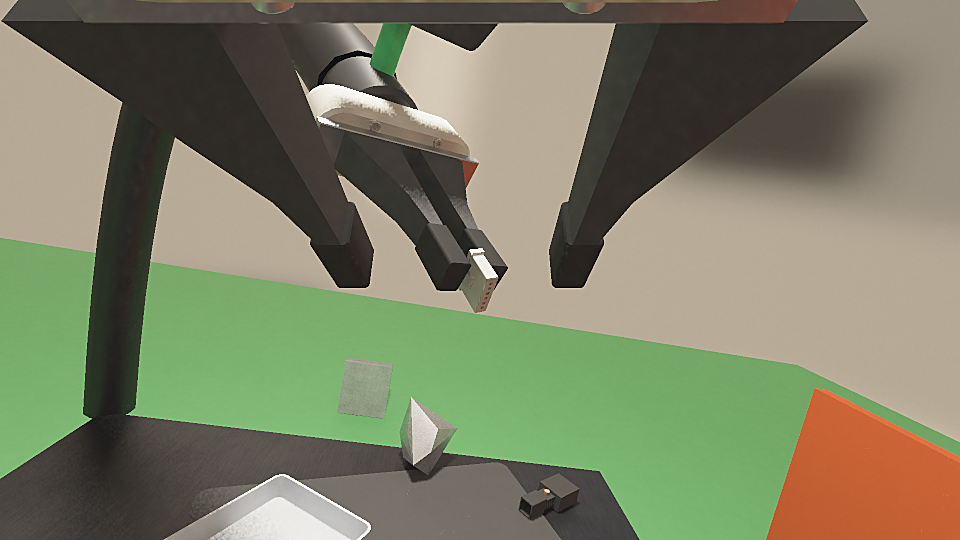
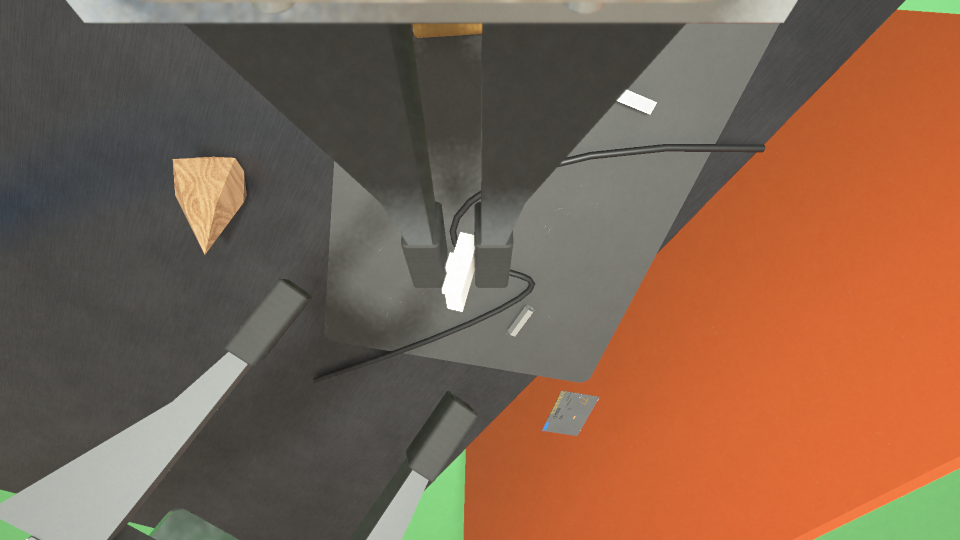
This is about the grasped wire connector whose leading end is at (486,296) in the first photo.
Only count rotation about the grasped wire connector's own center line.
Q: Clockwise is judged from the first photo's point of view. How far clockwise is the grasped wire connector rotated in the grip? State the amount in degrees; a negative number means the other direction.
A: -14
